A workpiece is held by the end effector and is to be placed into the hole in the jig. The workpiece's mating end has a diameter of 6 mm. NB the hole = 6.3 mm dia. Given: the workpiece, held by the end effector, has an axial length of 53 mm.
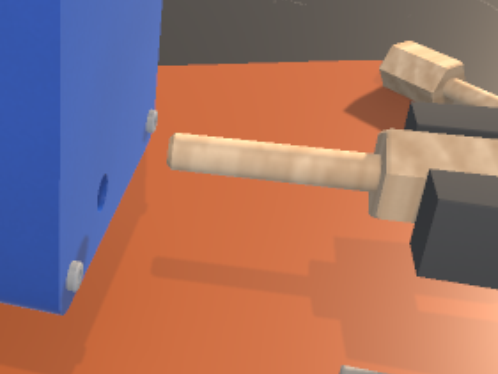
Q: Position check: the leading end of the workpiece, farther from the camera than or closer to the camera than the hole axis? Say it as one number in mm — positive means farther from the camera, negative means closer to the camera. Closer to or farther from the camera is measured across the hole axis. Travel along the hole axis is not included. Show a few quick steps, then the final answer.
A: Tip at (168, 150), hole at (102, 193)
Gap along the axis ≈ 8.9 mm
Pushed straight in, it lands at (115, 142)
Its miss has a component of 4.6 px farther from the camera
Scale that way ≈ 1.27 px/mm
Offset = 4.6 / 1.27 = 3.6 mm
Answer: 3.6
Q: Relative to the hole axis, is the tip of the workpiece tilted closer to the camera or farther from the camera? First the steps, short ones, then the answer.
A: If it were straight, the workpiece would be seen about 82° from end-on
It's seen about 86° from end-on
Its back end leans 86 - 82 = 4° farther from the camera, so its tip points closer to the camera
Answer: Closer
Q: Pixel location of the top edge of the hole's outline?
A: (105, 173)
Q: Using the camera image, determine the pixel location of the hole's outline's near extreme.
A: (98, 193)
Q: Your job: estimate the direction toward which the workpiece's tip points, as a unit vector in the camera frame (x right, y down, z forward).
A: [-0.98, -0.12, 0.15]
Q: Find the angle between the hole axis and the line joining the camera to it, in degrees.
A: 78°
